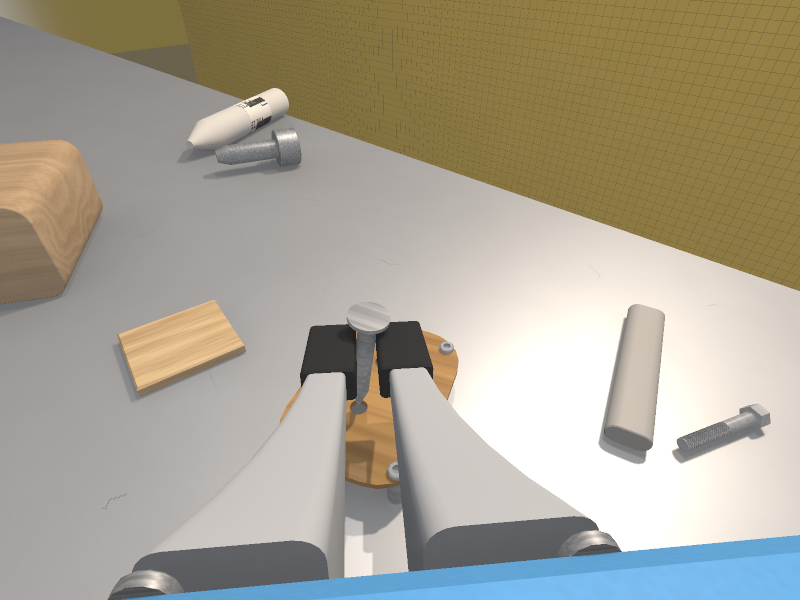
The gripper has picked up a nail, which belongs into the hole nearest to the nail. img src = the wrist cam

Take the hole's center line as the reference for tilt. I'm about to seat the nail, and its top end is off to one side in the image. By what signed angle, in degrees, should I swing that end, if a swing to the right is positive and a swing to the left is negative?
-6°
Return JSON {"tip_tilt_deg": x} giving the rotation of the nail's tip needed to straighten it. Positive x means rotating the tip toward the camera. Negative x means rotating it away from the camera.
{"tip_tilt_deg": 2}
